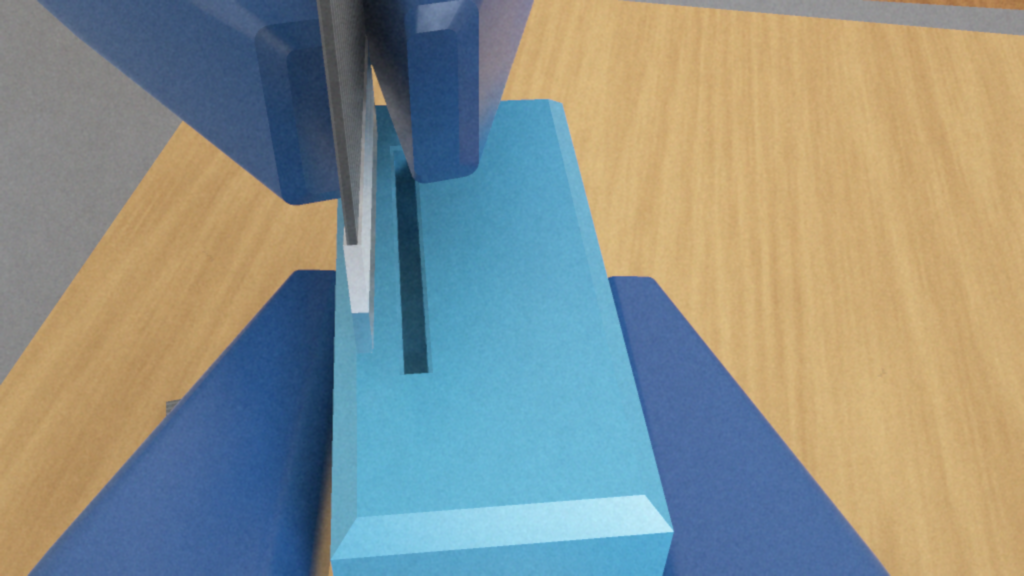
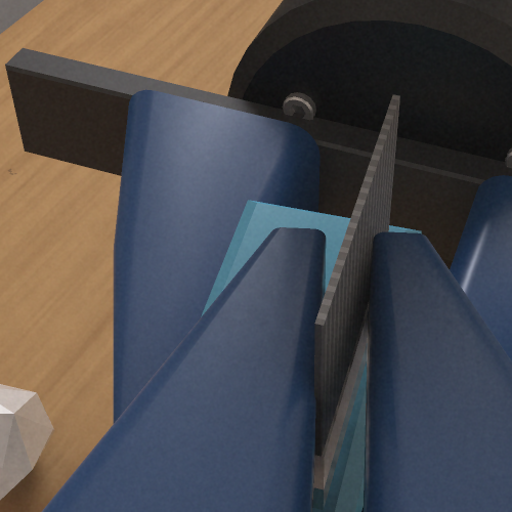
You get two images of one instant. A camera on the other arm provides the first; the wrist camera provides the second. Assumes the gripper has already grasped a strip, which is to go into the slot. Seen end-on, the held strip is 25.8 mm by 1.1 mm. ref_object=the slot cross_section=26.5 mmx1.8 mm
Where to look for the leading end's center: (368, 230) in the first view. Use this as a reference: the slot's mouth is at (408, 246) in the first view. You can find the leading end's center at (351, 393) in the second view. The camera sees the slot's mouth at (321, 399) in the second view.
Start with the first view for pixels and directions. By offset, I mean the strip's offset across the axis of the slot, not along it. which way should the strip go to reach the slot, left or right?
right
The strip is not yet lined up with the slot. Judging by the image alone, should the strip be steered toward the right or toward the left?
Toward the right
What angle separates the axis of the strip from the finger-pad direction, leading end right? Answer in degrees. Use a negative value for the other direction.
0
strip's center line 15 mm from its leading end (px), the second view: (356, 303)
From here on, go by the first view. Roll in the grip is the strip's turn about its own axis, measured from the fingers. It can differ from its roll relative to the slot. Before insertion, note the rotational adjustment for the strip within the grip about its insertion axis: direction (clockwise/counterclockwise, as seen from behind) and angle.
Counterclockwise, 12°
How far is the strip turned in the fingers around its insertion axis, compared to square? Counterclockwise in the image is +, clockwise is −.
-12°
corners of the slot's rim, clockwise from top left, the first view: (393, 147), (413, 147), (428, 370), (403, 371)
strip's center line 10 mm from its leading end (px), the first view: (357, 124)
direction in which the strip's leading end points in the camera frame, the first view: [-0.02, 0.72, 0.70]
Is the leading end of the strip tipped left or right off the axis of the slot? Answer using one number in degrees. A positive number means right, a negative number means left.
0
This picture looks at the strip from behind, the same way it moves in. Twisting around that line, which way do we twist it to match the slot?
Counterclockwise.
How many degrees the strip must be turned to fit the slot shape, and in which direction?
2° counterclockwise
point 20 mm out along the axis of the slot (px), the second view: (321, 277)
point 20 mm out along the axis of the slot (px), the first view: (396, 20)
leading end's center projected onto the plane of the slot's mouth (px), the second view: (350, 403)
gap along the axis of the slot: 2.0 mm
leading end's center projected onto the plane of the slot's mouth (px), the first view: (370, 249)
